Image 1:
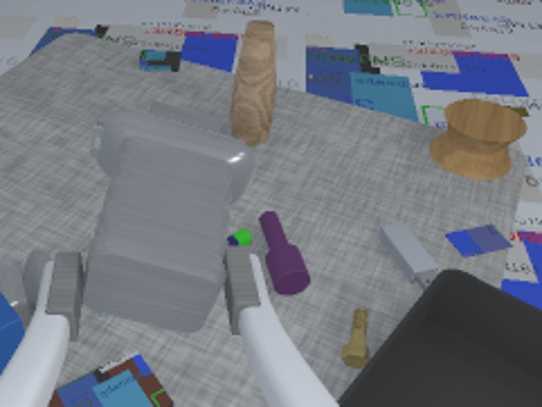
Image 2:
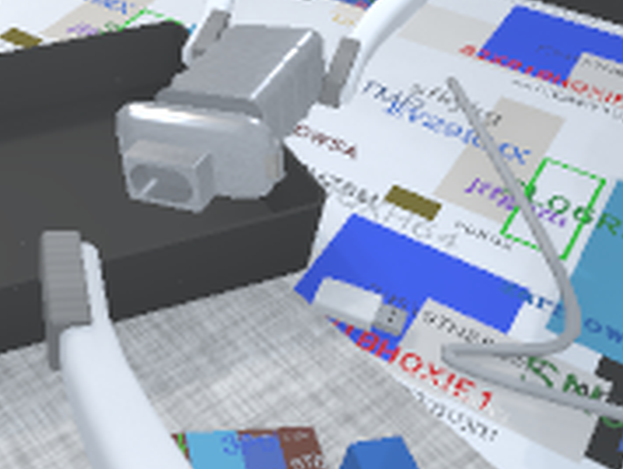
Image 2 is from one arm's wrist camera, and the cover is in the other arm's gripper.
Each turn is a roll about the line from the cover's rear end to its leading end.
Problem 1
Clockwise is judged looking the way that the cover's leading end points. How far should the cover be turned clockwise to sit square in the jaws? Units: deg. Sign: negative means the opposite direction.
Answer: -14
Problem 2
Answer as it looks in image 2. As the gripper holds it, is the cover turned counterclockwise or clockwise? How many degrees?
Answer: Counterclockwise, 14°
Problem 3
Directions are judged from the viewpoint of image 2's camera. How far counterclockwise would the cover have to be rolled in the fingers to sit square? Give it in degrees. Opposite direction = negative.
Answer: -14
